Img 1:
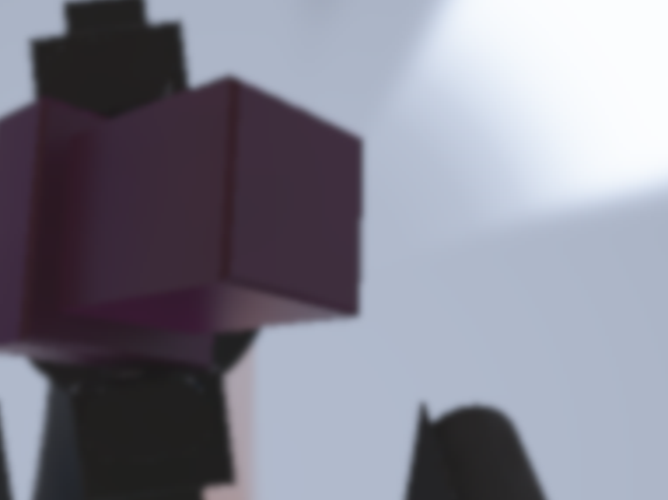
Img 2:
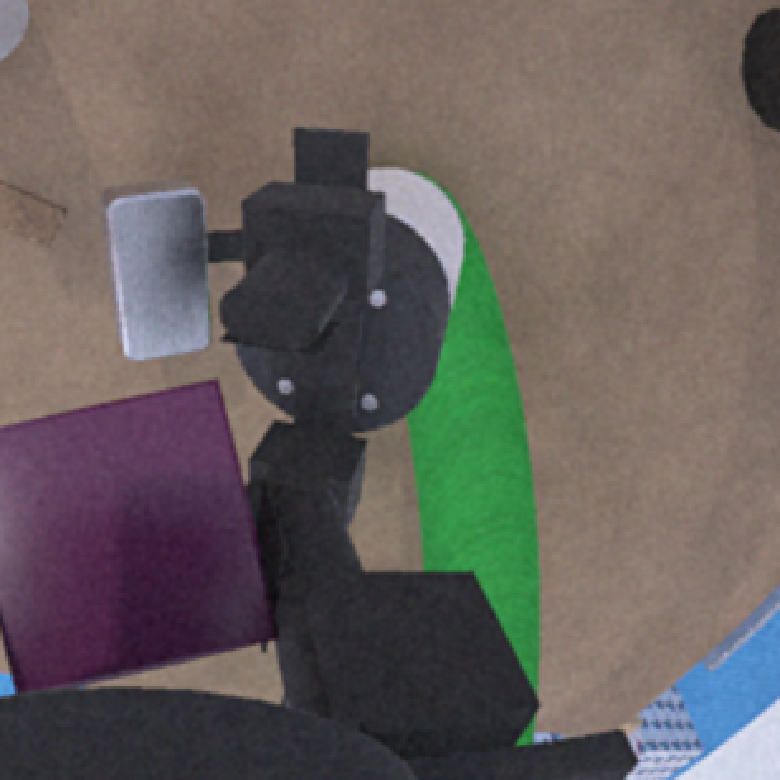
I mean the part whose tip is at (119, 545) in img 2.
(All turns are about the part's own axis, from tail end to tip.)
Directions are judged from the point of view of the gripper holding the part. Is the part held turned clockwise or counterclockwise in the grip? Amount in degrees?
13.4° counterclockwise
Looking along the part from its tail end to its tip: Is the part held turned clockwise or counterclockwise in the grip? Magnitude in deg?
13.4° counterclockwise
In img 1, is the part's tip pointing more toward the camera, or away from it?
toward
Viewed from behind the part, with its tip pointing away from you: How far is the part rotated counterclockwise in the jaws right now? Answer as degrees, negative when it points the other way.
13.4
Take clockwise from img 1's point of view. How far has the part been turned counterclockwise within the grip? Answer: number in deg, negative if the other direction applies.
-13.4
